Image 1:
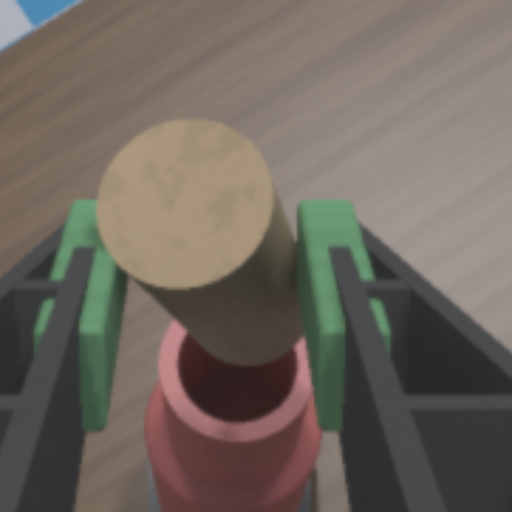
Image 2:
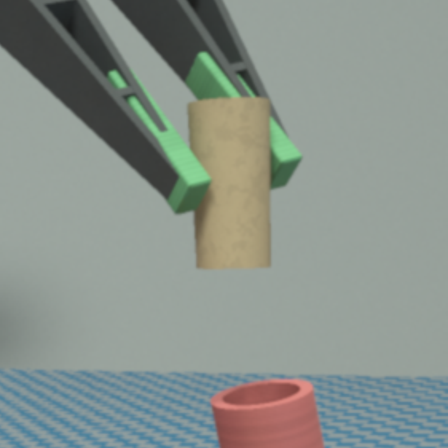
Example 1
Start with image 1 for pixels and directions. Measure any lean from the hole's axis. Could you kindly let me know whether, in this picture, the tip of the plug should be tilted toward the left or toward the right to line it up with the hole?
The tip should be tilted toward the left.
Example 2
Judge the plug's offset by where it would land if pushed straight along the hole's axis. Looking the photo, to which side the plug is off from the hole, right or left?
Right
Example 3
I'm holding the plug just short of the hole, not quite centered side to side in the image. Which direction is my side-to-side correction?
Leftward.
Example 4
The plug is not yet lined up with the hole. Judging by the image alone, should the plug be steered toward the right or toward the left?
Toward the left
